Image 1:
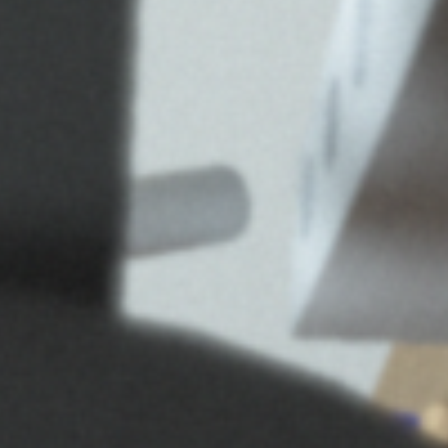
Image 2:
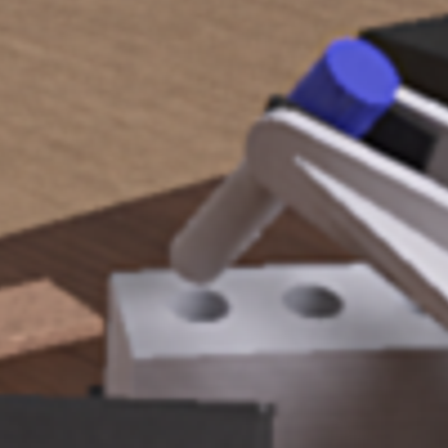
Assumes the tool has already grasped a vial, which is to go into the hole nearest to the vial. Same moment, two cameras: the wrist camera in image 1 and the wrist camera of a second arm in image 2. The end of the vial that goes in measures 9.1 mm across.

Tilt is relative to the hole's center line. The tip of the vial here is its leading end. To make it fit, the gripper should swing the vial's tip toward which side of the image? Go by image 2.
Right
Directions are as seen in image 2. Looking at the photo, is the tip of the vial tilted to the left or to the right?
To the left.
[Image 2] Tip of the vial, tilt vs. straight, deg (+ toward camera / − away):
-18°
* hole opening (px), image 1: (308, 196)
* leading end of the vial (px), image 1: (232, 201)
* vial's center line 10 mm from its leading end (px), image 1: (153, 215)
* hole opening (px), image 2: (199, 305)
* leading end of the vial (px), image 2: (192, 263)
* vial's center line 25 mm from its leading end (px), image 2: (271, 174)
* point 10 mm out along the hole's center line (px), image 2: (203, 253)
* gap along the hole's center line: 0.8 cm
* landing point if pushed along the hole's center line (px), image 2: (188, 307)
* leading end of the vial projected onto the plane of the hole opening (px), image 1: (305, 205)
